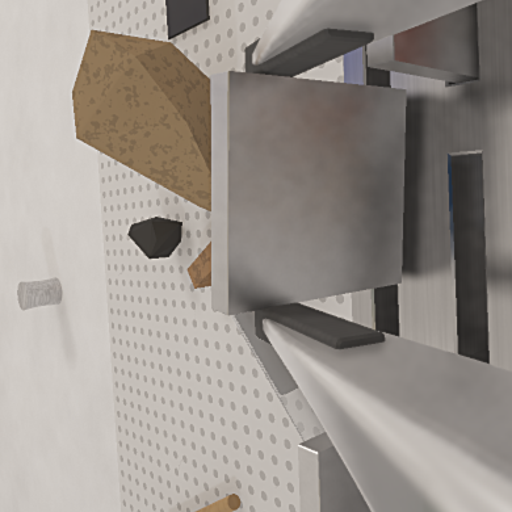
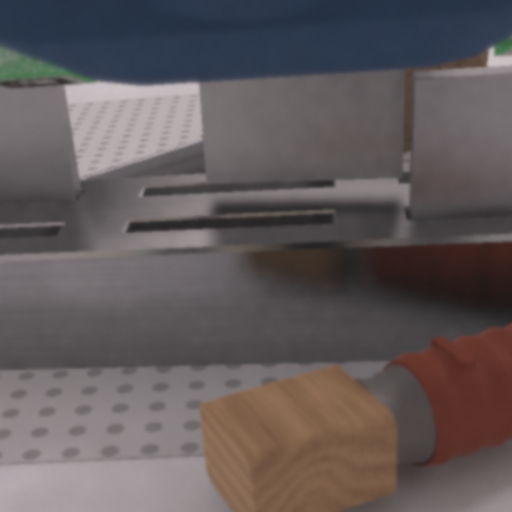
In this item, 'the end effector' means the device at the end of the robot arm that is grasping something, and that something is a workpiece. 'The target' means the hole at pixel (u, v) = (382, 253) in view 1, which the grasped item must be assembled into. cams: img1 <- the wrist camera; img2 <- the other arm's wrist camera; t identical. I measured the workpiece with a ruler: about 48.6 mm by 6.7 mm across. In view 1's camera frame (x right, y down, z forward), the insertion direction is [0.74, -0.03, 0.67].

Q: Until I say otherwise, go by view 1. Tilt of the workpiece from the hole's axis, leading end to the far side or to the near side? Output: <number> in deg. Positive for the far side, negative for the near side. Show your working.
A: If it were straight, the workpiece would be seen about 36° from end-on
It's seen about 42° from end-on
Its tail end leans 42 - 36 = 6° to the far side, so its leading end points to the near side
Answer: -6
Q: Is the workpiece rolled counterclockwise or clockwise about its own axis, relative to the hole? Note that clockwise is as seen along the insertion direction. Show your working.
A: Across its leading end, its midline runs from [392, 280] to [396, 90]
Matched to the hole, that would run from [397, 281] to [390, 91]
So it's rolled about 5° clockwise
Answer: clockwise
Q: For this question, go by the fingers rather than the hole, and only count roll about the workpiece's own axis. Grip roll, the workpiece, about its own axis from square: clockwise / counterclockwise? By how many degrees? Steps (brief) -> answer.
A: Across its leading end, its midline runs from [392, 280] to [396, 90]
Square in the fingers, that would run from [397, 281] to [390, 91]
So it's rolled about 5° clockwise
Answer: clockwise, 5°
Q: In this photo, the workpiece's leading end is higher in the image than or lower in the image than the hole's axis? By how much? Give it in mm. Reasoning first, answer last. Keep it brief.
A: Leading end at [394, 186], hole at [382, 253]
Gap along the axis ≈ 3.6 mm
Pushed straight in, it lands at [402, 186]
Its miss has a component of 64.7 px toward the top of the picture
Scale that way ≈ 3.8 px/mm
Offset = 64.7 / 3.8 = 17.0 mm
Answer: higher, 17.0 mm
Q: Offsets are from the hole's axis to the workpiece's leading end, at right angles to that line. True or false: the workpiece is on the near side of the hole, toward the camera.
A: True
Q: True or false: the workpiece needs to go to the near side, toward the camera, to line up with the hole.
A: False
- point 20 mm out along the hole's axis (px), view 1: [332, 261]
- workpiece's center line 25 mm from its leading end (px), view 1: [319, 189]
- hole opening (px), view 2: [236, 186]
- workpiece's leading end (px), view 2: [304, 178]
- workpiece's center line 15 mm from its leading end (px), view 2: [302, 116]
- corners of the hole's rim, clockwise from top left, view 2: [145, 185], [332, 176], [332, 186], [140, 195]
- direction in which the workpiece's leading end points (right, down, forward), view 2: [0.08, 0.90, 0.44]
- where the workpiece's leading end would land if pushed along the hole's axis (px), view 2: [304, 192]
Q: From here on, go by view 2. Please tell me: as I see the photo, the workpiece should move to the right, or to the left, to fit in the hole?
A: To the left
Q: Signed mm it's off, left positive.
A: -17.3 mm
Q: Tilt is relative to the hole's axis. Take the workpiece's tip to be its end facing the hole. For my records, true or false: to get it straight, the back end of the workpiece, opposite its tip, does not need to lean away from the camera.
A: True
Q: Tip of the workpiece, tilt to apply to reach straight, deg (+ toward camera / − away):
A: -6°
